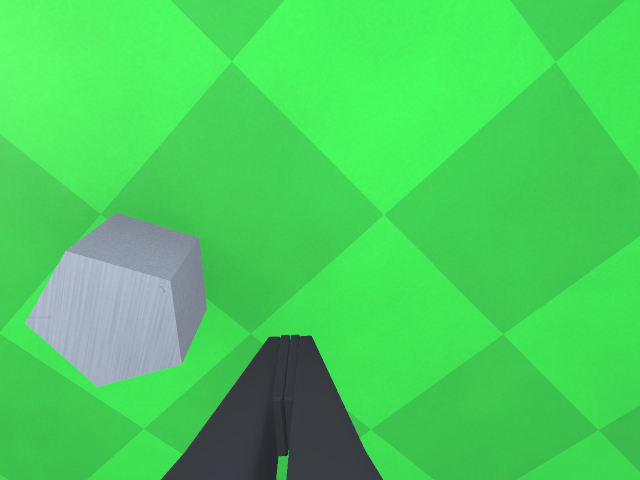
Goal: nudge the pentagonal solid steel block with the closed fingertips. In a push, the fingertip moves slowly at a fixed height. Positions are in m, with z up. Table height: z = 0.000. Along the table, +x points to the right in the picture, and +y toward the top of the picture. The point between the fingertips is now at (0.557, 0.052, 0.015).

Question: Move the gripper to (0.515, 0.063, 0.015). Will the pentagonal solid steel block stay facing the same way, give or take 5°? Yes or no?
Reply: No

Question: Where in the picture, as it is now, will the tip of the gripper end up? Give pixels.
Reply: (123, 327)

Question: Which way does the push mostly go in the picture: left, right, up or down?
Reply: left
